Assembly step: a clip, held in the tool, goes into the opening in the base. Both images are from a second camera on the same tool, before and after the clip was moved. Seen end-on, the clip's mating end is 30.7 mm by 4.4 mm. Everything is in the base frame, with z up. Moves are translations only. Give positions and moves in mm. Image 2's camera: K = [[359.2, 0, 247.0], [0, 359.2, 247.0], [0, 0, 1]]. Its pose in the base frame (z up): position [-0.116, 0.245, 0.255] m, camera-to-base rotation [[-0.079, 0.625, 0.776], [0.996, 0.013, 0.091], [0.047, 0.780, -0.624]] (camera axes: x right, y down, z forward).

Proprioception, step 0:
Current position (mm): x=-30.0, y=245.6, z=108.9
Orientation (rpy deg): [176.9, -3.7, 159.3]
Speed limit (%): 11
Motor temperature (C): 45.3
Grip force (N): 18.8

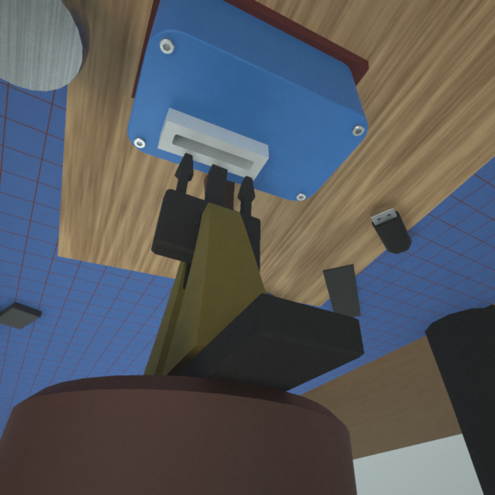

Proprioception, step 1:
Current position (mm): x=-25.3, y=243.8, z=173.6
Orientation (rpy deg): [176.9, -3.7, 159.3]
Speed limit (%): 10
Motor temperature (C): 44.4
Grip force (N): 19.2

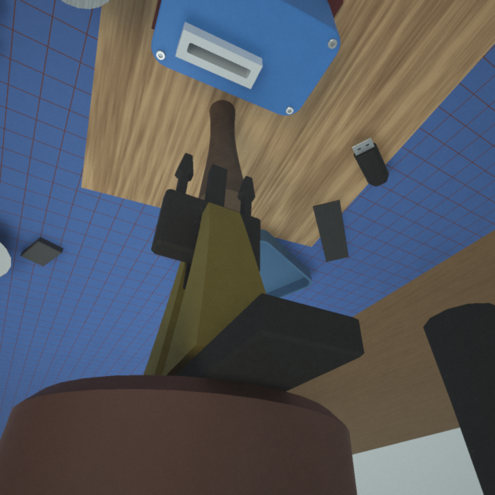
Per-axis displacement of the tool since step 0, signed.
x=4.7, y=-1.8, z=64.7
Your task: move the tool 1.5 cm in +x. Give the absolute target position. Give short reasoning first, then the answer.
Now at x=-25.3, y=243.8, z=173.6
Move by x=15.0, y=0.0, z=0.0
x: -25.3 + 15.0 = -10.3
y: 243.8 + 0.0 = 243.8
z: 173.6 + 0.0 = 173.6
Answer: x=-10.3, y=243.8, z=173.6
